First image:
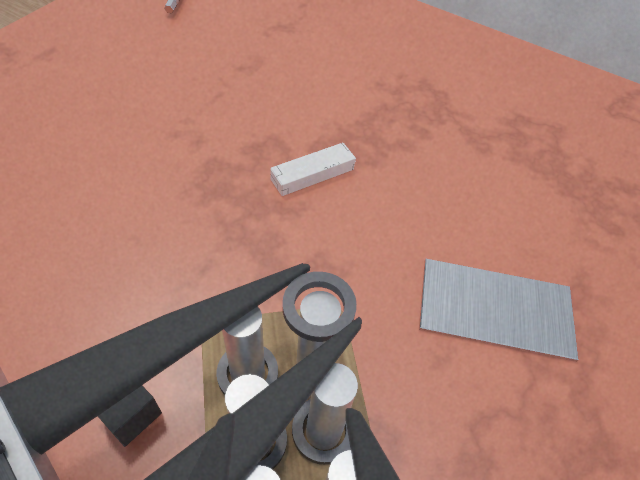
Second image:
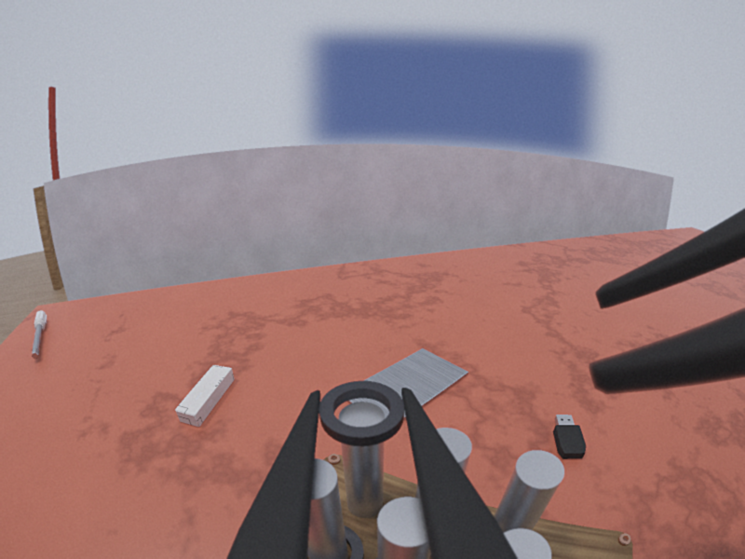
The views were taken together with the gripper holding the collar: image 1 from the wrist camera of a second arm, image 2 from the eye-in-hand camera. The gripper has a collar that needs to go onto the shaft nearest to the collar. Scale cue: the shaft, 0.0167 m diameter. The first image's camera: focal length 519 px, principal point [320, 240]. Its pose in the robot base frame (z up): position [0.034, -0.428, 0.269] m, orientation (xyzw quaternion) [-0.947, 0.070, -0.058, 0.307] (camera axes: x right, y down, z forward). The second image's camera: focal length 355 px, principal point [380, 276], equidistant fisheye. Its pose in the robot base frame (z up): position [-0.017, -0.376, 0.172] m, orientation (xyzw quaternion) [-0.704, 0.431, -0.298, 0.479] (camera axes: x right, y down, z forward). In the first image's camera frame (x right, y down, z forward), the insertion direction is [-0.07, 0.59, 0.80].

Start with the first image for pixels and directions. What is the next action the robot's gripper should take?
It's lined up and straight, so slide it straight on.
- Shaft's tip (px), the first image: [320, 308]
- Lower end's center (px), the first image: [319, 308]
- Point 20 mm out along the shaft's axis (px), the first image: [324, 282]
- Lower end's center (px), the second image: [361, 416]
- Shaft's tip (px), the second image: [361, 416]
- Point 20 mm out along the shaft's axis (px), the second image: [360, 373]
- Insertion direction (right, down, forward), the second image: [-0.01, 0.93, 0.36]
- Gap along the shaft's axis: 1.2 mm
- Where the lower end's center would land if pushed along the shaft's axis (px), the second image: [362, 418]
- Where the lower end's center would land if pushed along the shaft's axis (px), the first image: [318, 310]
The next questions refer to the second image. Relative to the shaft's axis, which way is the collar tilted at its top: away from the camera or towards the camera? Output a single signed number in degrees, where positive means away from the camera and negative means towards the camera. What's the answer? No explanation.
0
